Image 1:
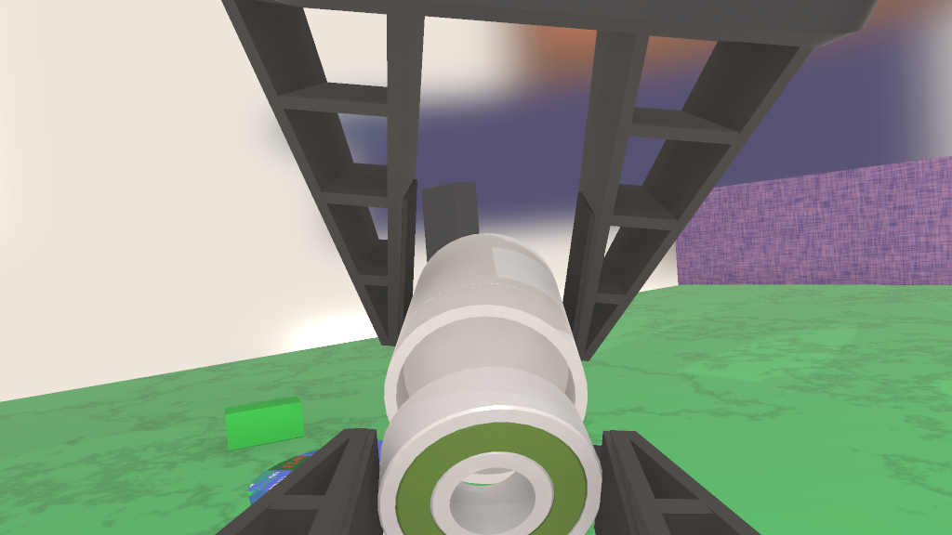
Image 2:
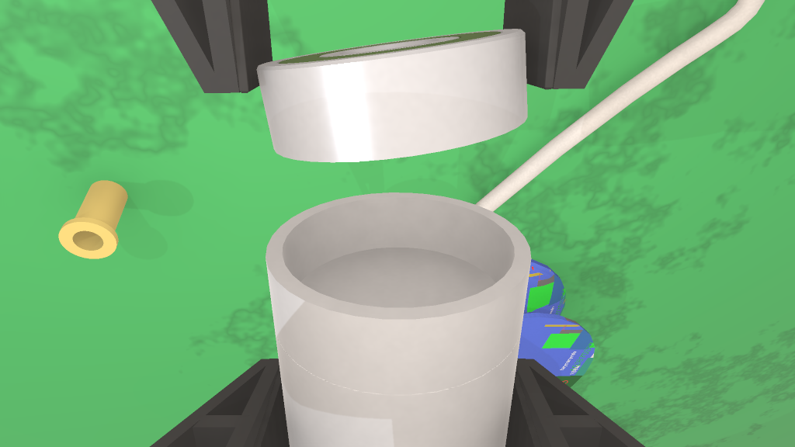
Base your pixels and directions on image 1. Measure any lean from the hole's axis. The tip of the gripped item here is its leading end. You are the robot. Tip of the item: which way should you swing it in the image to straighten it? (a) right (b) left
a
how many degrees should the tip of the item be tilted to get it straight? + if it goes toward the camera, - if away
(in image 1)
-4°
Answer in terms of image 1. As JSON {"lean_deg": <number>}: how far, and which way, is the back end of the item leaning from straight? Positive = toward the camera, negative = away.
{"lean_deg": -4}
